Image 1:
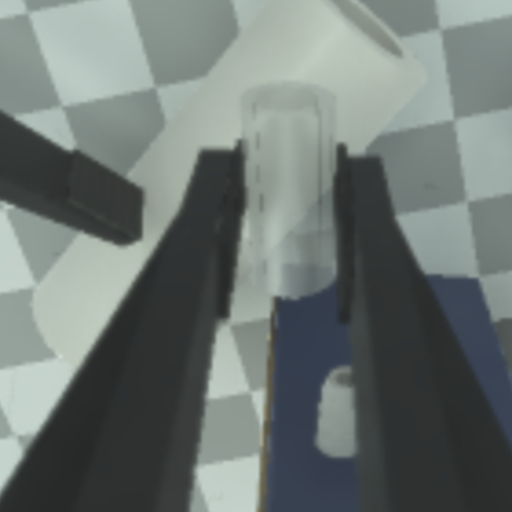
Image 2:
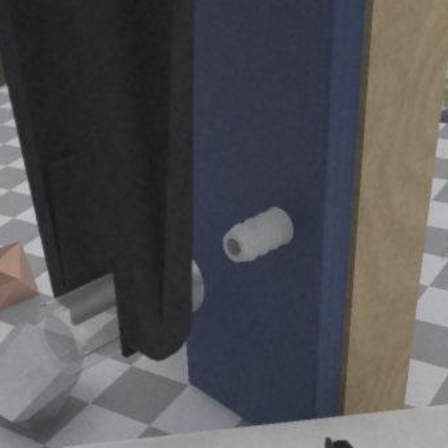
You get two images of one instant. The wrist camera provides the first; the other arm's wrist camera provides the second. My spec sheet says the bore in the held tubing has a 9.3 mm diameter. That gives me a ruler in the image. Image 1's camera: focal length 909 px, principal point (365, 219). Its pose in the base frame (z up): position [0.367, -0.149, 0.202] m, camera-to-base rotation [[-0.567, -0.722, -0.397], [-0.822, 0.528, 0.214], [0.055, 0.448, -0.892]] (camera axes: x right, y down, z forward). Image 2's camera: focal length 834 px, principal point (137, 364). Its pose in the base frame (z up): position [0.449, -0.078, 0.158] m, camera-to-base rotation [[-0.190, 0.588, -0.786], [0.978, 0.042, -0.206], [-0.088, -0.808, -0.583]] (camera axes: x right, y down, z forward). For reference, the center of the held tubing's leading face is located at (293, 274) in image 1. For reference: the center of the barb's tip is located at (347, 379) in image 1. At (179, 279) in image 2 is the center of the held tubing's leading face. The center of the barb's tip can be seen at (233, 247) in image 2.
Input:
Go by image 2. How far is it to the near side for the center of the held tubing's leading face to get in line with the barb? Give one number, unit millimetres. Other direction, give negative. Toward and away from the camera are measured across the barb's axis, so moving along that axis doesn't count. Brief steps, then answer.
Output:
Image 2: leading end at (179, 279), barb at (233, 247)
Image 1: leading end at (293, 274), barb at (347, 379)
Let g be the gap along the axis, d the offset away from image 2's camera, and s the offset downward in image 2
s ≈ 1.1 mm
In image 2 it looks 12.1 mm out along the axis: 0.8 g + 0.59 d = 12.1
In image 1 it looks -10.7 mm across the axis (right is positive): 0.73 d - 0.68 s = -10.7
Solving: g = 25.2 mm, d = -13.6 mm
=> -13.6
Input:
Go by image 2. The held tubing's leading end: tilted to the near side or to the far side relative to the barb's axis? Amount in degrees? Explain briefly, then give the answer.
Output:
Leading end at (179, 279)
30 mm back along its center line: (61, 339)
If it were straight, that would be at (51, 341)
The difference has a component of 8.3 px to the near side
At about 2.2 px/mm, that's 8.3 / 2.2 = 3.8 mm
Its back end leans asin(3.8 / 30) = 7° that way, so its leading end points to the far side
=> Far side, 7 deg
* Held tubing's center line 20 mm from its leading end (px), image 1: (288, 162)
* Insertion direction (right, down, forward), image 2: [0.79, -0.41, 0.46]
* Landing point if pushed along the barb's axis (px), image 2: (271, 235)
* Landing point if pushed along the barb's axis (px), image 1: (281, 400)
